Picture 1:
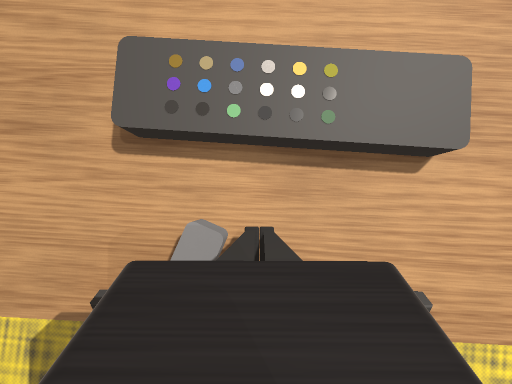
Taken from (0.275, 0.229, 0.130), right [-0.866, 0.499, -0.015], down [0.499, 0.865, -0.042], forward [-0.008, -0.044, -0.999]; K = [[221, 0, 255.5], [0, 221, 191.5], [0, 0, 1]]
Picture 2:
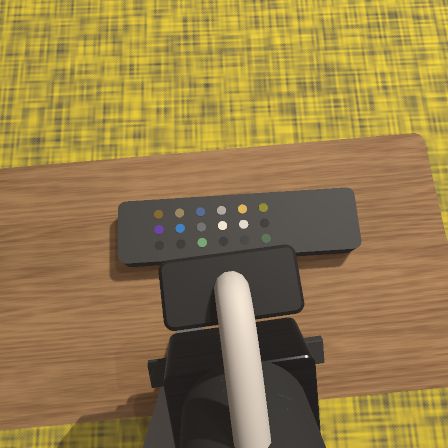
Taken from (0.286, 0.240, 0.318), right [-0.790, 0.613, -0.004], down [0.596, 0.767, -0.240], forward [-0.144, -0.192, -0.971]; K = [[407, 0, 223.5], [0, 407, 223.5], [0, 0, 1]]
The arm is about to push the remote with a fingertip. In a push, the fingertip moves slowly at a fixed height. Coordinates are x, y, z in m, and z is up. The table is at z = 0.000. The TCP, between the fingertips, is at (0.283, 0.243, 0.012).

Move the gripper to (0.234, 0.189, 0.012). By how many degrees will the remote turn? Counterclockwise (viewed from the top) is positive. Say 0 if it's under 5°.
0

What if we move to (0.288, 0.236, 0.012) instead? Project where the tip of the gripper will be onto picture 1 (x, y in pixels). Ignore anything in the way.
(245, 225)

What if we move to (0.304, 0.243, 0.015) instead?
(223, 253)
